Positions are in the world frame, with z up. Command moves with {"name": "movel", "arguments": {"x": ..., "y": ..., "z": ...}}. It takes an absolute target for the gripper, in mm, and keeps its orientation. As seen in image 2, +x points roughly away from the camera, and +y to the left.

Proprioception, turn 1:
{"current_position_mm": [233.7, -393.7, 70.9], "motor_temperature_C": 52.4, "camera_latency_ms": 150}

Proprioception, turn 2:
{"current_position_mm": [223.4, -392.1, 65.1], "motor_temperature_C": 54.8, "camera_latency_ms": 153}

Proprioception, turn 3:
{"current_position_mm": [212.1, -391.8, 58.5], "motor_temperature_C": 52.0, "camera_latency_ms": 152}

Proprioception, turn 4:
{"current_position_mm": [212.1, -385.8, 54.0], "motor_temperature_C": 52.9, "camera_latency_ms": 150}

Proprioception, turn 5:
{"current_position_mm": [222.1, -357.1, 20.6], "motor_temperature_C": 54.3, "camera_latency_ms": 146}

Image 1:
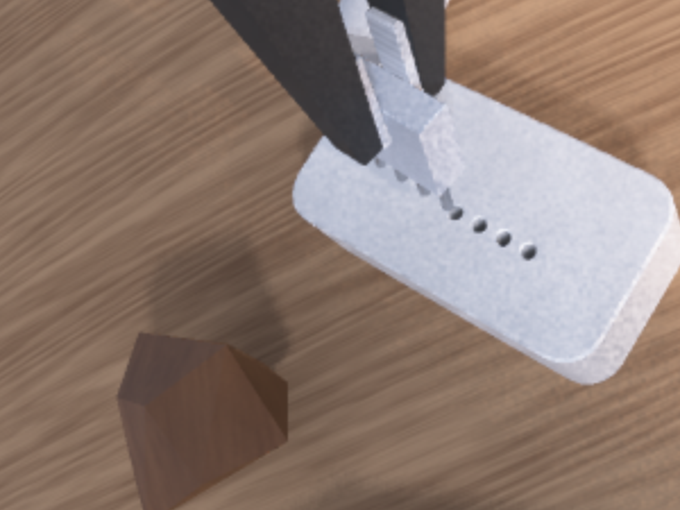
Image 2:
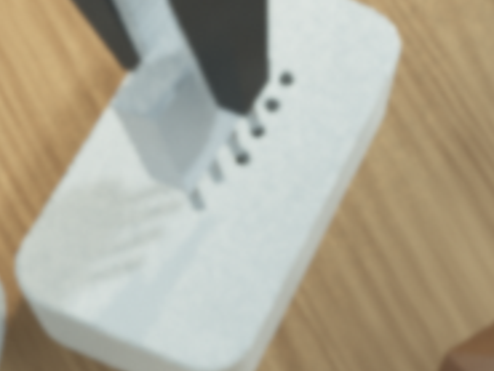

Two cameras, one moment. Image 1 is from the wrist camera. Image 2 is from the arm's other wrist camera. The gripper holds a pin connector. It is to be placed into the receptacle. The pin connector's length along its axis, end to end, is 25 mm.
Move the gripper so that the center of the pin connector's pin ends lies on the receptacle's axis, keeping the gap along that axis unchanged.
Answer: {"name": "movel", "arguments": {"x": 234.1, "y": -361.8, "z": 20.6}}
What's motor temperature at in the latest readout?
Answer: 54.3 C
